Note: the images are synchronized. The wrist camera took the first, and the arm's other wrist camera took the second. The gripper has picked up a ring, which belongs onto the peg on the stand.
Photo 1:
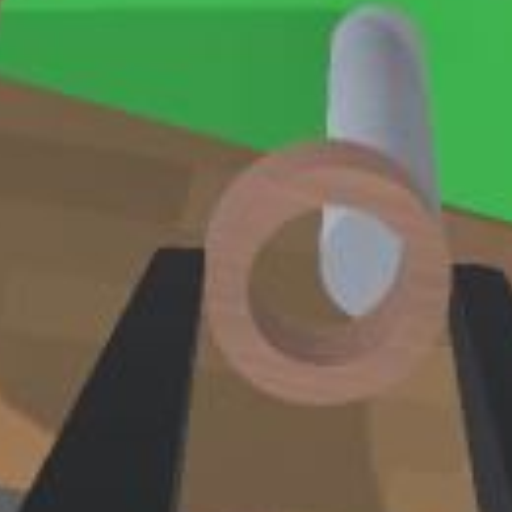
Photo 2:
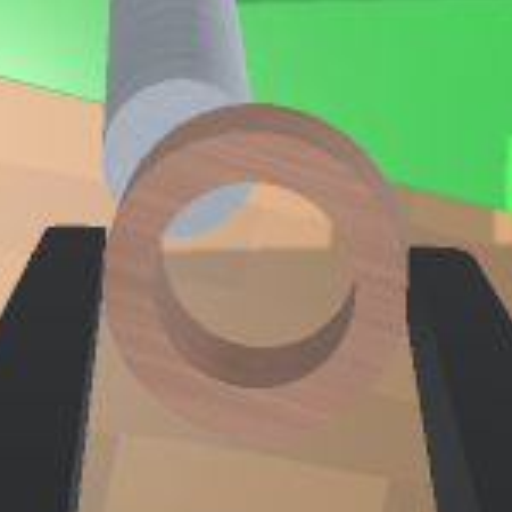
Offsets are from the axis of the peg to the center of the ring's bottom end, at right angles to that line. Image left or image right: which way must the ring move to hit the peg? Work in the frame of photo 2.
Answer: Image left
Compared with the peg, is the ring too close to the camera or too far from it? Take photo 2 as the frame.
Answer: Too far
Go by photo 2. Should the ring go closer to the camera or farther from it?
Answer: Closer
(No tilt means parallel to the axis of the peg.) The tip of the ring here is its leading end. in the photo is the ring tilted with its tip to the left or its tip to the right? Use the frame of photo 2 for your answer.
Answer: right
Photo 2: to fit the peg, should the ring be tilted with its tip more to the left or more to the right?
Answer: left
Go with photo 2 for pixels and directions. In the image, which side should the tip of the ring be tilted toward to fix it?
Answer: Left
